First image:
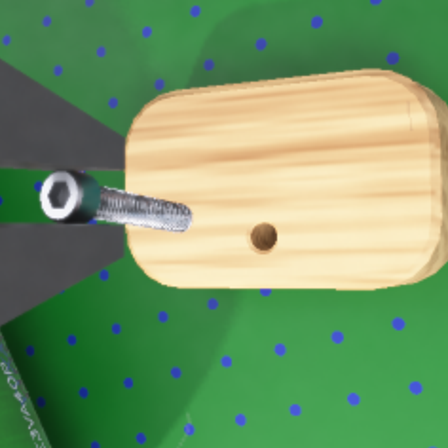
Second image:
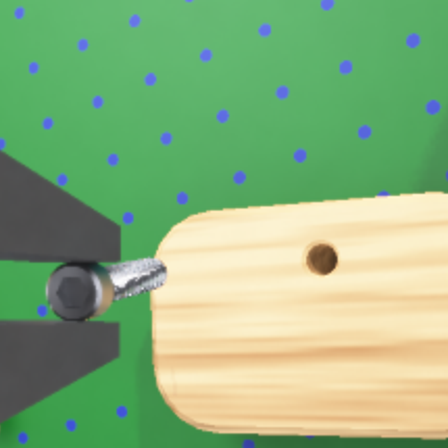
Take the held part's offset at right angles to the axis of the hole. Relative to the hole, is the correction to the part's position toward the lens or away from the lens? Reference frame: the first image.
Away from the lens

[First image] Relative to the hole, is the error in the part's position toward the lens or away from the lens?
Toward the lens

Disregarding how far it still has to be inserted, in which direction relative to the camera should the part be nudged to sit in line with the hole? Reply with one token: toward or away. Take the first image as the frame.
away

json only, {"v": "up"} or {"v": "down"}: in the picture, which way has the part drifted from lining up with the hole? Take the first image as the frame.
{"v": "up"}

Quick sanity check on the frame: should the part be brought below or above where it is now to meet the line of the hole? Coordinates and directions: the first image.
Below

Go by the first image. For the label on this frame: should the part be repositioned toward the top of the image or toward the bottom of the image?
Bottom

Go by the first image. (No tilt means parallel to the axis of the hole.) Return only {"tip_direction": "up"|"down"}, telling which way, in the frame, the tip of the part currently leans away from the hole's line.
{"tip_direction": "down"}

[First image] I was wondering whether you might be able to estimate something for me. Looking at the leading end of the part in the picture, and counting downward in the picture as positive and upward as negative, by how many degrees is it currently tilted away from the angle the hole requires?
+5°

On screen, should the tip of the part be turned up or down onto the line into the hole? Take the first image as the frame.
up

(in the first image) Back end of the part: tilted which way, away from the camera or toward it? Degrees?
Away from the camera, 6°

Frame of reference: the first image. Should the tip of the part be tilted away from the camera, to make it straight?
Yes
